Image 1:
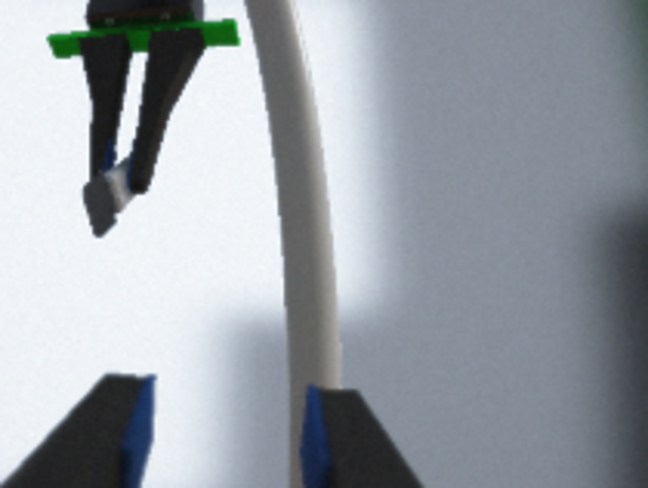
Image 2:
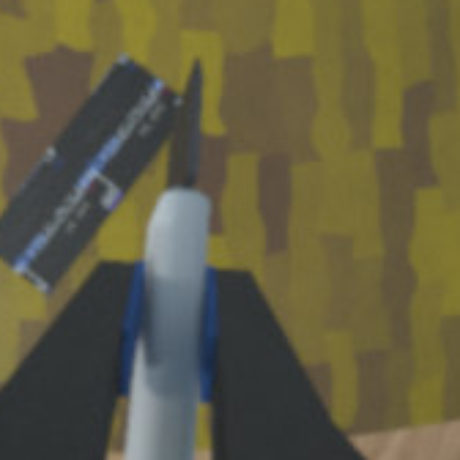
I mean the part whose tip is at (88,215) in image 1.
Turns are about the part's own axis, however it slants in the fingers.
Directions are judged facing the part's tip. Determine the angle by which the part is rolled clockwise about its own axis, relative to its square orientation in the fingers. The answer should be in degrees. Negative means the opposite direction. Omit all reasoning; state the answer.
-11
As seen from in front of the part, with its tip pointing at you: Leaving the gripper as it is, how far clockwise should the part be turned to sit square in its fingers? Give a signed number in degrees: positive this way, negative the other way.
11
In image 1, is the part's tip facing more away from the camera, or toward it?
toward
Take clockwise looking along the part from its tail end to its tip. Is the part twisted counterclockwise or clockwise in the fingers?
clockwise
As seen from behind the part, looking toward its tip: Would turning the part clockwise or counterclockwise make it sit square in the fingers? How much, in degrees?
counterclockwise, 11 degrees
